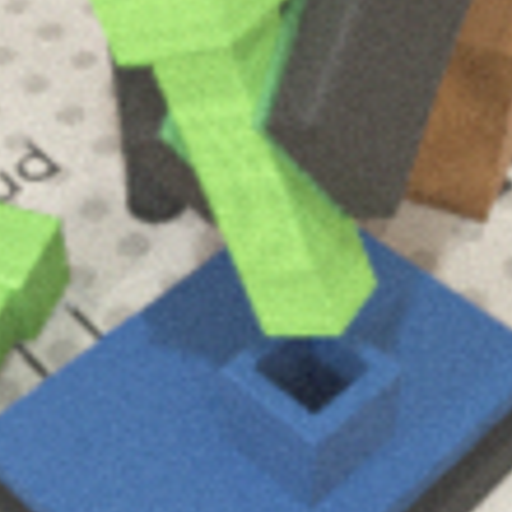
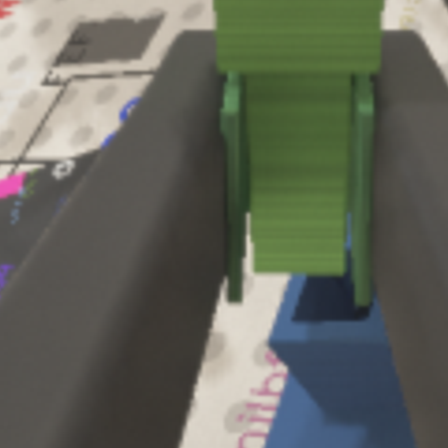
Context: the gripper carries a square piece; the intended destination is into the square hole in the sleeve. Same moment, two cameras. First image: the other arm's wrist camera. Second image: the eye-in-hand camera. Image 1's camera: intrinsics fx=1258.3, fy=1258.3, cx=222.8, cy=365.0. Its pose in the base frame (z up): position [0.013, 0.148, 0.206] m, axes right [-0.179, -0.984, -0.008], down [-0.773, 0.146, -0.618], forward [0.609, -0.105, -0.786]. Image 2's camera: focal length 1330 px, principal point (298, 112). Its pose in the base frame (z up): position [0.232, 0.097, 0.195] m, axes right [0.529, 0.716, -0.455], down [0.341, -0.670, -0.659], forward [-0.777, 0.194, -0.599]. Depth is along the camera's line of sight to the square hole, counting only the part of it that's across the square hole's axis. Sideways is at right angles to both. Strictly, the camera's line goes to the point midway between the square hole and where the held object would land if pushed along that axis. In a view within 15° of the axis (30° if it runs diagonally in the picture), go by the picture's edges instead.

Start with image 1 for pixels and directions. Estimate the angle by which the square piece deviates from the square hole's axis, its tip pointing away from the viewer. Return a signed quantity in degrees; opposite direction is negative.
-17

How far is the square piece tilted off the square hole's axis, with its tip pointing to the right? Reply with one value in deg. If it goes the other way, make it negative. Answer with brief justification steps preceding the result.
Tip at (320, 308)
30 mm back along its center line: (236, 91)
If it were straight, that would be at (335, 122)
The difference has a component of 104.5 px to the left
At about 9.17 px/mm, that's 104.5 / 9.17 = 11.4 mm
Its tail end leans asin(11.4 / 30) = 22° that way, so its tip points to the right
Final answer: +22

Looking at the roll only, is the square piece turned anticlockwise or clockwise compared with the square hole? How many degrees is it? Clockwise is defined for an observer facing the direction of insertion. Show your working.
Across its tip, its midline runs from (283, 308) to (359, 308)
Matched to the square hole, that would run from (291, 301) to (351, 315)
So it's rolled about 17° anticlockwise
Final answer: Anticlockwise, 17°

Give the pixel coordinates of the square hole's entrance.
(312, 367)

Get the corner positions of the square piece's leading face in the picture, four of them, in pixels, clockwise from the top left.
(303, 283), (377, 282), (339, 335), (263, 334)

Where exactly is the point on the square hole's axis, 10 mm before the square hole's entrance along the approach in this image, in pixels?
(315, 317)

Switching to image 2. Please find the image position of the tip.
(298, 236)

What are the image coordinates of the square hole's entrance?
(340, 284)

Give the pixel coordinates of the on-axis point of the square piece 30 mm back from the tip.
(298, 71)

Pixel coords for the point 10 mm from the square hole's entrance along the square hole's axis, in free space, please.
(304, 237)

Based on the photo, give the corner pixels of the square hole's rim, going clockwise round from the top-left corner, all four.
(314, 250), (390, 246), (367, 320), (290, 322)

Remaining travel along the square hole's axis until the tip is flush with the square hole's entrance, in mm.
11.2 mm

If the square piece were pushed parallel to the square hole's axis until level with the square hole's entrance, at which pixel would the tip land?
(338, 289)

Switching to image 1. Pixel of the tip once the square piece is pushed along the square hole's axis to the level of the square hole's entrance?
(316, 363)

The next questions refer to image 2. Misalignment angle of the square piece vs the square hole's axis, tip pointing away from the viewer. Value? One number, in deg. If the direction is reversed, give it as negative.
+20
